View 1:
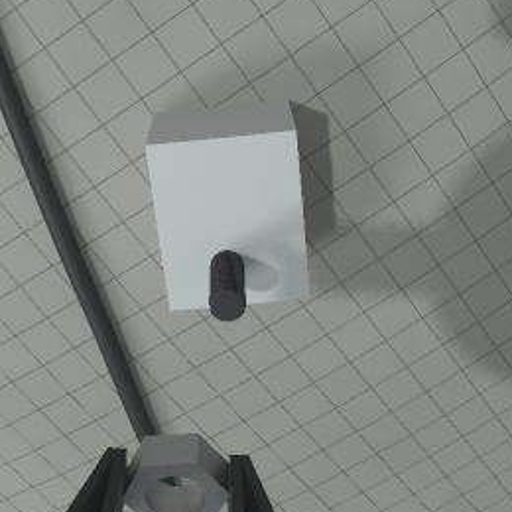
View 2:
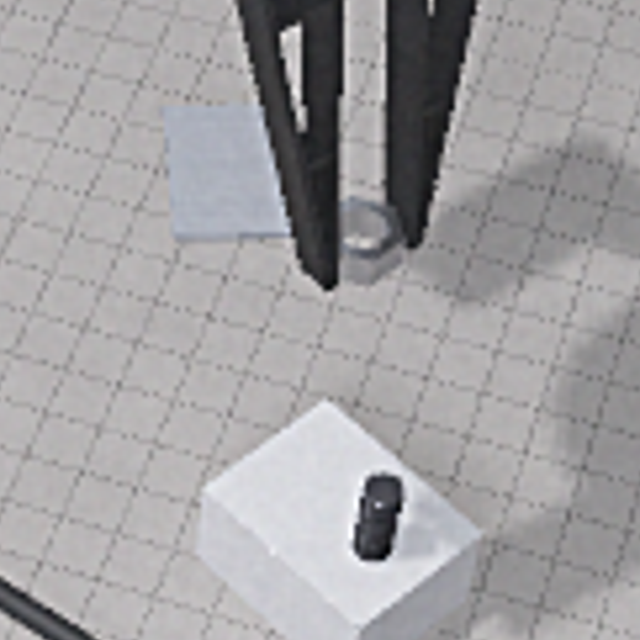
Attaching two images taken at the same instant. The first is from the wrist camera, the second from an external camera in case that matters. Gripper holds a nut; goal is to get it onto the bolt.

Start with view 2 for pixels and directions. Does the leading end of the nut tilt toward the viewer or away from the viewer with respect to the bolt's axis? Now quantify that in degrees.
0 degrees
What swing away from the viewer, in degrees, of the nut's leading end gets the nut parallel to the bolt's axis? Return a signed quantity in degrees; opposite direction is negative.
0
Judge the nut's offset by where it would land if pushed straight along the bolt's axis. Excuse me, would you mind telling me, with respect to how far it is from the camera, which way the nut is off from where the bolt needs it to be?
Too far from the camera
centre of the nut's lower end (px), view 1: [177, 466]
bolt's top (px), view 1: [227, 307]
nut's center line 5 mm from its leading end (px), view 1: [176, 489]
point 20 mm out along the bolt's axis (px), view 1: [228, 360]
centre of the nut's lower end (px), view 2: [357, 255]
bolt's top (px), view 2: [384, 488]
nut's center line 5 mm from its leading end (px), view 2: [361, 235]
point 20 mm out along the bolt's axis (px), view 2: [397, 422]
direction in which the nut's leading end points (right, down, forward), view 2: [0.02, 0.55, 0.83]
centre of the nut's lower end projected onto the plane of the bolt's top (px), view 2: [321, 471]
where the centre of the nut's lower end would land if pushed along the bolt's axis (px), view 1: [192, 268]
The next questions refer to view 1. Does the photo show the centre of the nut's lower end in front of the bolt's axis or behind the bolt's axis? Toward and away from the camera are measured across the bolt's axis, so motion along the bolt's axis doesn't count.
in front
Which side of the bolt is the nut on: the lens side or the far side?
the lens side
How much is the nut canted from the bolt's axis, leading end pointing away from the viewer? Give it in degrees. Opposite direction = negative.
0
